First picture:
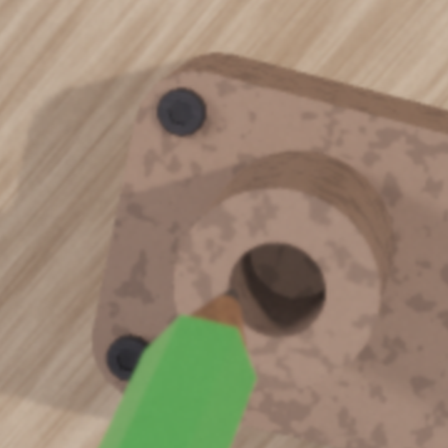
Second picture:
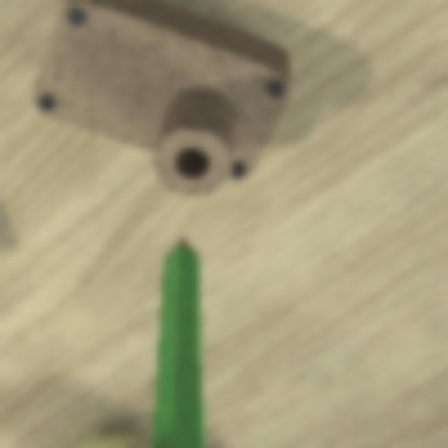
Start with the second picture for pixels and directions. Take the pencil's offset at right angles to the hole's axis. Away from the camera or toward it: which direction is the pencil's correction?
Toward the camera.

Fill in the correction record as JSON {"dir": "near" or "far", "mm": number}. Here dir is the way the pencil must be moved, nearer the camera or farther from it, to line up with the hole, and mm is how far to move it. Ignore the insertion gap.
{"dir": "near", "mm": 6}

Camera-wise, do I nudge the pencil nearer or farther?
nearer

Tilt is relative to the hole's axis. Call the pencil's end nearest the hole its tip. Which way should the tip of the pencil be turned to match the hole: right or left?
Right

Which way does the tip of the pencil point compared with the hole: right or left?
Left

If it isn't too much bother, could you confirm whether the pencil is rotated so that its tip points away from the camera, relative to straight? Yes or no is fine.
Yes

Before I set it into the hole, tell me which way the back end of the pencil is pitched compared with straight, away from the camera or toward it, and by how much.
Toward the camera by 12°

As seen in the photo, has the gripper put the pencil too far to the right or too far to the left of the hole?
It has put it too far to the right.

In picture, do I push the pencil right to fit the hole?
No

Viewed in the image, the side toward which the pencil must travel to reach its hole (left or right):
Left
